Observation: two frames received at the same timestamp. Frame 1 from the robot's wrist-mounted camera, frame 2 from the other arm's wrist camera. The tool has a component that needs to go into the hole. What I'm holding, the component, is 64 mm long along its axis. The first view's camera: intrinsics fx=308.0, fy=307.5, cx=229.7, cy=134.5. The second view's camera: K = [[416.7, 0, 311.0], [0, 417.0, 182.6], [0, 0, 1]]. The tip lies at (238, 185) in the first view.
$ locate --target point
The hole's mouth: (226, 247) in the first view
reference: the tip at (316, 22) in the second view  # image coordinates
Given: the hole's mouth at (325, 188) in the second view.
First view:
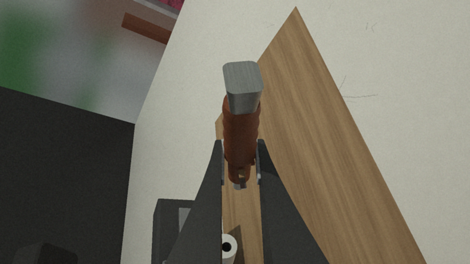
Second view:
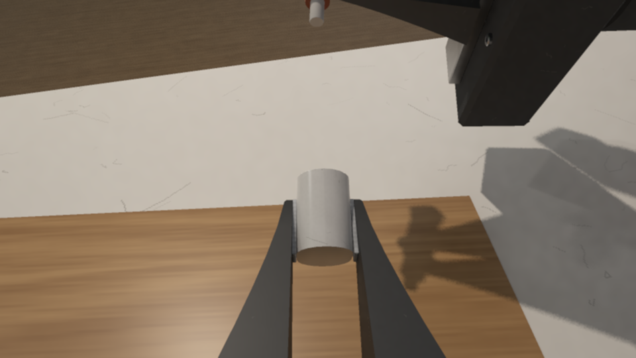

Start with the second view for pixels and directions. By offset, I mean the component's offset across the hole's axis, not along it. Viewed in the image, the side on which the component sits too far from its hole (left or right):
Left

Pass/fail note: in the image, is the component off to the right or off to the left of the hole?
Off to the left

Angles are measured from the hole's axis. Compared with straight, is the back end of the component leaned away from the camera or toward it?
Toward the camera

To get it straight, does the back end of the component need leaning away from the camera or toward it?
Away from the camera
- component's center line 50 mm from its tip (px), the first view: (241, 109)
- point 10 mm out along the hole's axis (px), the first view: (227, 240)
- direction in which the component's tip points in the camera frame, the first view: [0.00, 0.61, 0.79]
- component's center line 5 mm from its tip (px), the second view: (317, 11)
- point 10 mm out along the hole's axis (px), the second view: (324, 159)
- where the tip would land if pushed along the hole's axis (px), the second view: (320, 189)
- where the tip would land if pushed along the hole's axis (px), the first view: (226, 244)

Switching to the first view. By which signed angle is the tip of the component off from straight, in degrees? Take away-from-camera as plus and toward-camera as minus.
+4.5°

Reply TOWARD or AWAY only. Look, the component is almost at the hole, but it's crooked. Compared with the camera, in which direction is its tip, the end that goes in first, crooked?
AWAY
